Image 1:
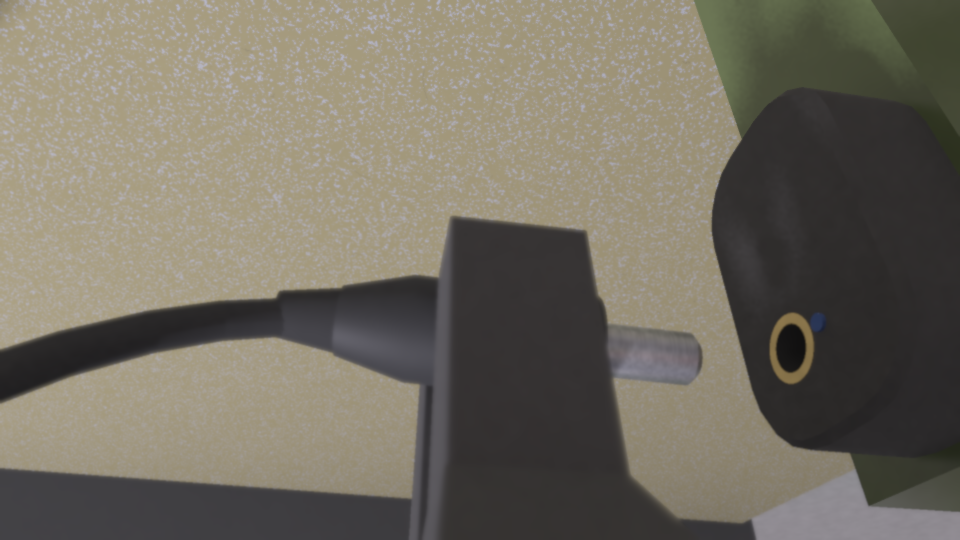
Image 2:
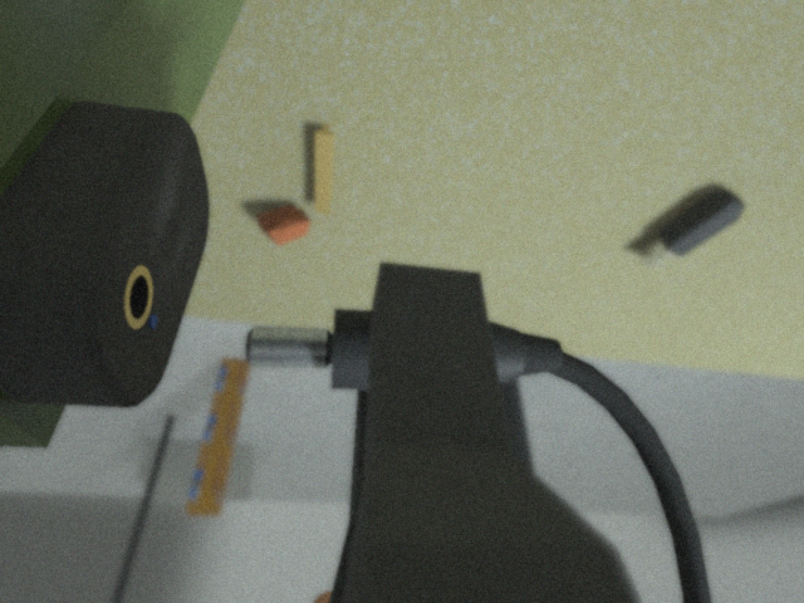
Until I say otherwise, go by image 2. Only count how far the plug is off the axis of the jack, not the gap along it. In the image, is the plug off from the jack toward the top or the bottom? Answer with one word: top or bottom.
bottom
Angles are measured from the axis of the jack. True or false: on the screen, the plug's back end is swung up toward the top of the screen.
True
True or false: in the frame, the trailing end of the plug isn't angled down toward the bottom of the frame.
True
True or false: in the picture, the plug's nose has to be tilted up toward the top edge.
True
